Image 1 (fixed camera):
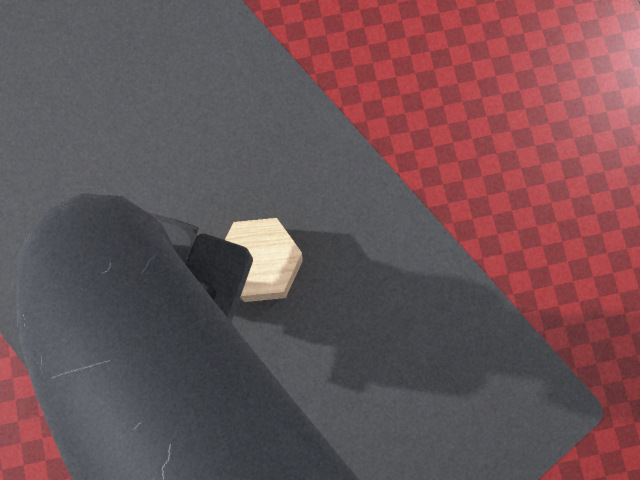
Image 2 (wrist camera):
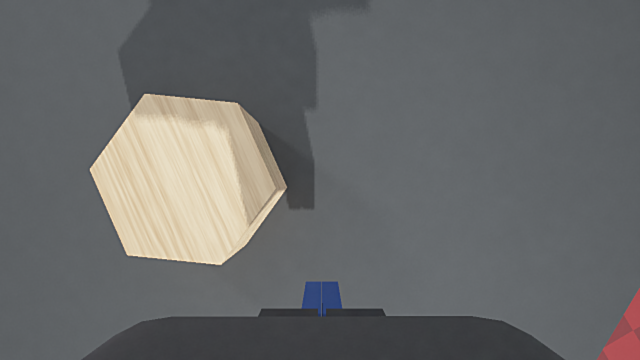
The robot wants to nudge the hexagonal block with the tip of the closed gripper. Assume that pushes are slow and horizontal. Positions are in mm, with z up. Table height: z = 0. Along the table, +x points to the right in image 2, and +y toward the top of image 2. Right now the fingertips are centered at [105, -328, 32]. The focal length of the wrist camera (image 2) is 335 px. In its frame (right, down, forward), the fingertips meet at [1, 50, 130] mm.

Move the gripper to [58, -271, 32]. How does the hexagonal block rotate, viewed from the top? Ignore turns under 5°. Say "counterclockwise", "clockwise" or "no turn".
counterclockwise

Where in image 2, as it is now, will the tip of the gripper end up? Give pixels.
[201, 162]

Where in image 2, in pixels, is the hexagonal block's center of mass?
[202, 179]

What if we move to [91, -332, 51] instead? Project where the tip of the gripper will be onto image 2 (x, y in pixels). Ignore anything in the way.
[278, 343]

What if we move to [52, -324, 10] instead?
[204, 282]

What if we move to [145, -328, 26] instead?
[421, 302]

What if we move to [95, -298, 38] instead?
[294, 232]
